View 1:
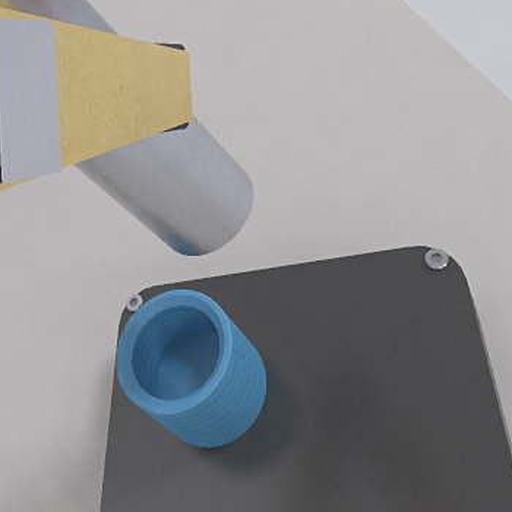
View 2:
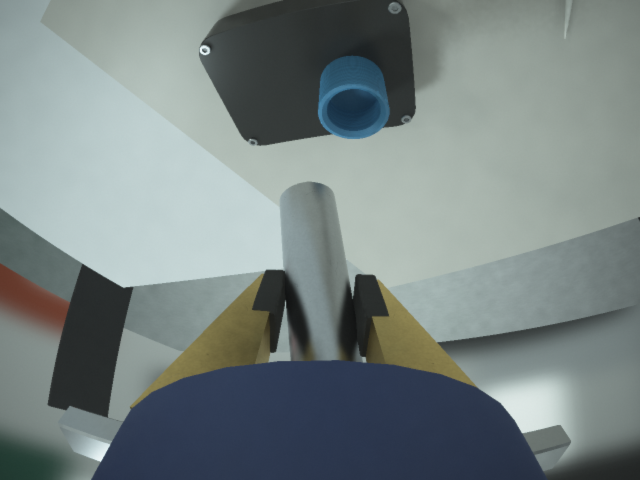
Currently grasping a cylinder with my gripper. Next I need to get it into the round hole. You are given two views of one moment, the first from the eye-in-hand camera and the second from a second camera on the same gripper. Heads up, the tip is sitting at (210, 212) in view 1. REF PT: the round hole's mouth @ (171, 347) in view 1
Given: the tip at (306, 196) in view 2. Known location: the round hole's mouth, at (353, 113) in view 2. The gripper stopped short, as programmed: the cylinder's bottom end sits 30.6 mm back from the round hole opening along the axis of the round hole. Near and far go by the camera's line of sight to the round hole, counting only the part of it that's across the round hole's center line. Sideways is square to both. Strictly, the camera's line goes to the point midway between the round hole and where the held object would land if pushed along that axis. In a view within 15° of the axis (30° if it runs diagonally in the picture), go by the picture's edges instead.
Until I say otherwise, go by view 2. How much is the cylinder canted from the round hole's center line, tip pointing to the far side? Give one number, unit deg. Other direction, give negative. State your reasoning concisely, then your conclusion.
Tip at (306, 196)
50 mm back along its center line: (320, 314)
If it were straight, that would be at (298, 316)
The difference has a component of 1.2 px to the near side
At about 0.93 px/mm, that's 1.2 / 0.93 = 1.3 mm
Its back end leans asin(1.3 / 50) = 1° that way, so its tip points to the far side
Answer: +1

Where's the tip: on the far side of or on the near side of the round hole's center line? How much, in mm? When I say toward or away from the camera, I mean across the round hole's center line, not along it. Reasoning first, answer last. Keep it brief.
View 2: tip at (306, 196), round hole at (353, 113)
View 1: tip at (210, 212), round hole at (171, 347)
Let g be the gap along the axis, d the offset away from view 2's camera, and s the offset to the right in view 2
s ≈ -18.6 mm
In view 2 it looks 32.4 mm out along the axis: 0.61 g + 0.78 d + 0.08 s = 32.4
In view 1 it looks -26.0 mm across the axis (down is positive): -0.86 d + 0.51 s = -26.0
Solving: g = 31.0 mm, d = 19.2 mm
Answer: far side, 19.2 mm

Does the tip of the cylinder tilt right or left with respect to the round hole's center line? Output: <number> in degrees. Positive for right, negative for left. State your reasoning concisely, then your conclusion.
Tip at (306, 196)
50 mm back along its center line: (320, 314)
If it were straight, that would be at (298, 316)
The difference has a component of 22.5 px right
At about 3.01 px/mm, that's 22.5 / 3.01 = 7.5 mm
Its back end leans asin(7.5 / 50) = 9° that way, so its tip points left
Answer: -9

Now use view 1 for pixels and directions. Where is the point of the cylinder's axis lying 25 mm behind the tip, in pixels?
(143, 147)

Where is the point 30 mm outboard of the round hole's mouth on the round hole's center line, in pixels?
(112, 291)

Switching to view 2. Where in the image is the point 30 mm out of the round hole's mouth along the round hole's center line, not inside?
(356, 164)

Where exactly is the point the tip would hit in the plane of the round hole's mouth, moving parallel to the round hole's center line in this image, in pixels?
(310, 145)

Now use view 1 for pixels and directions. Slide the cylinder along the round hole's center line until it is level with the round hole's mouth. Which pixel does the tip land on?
(259, 278)
